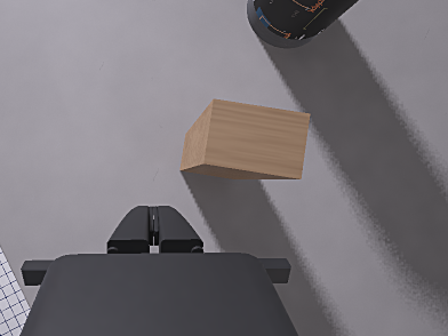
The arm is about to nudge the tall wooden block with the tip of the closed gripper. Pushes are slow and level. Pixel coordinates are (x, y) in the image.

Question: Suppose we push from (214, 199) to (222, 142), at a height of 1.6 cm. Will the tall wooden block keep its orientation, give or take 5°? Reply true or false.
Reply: false
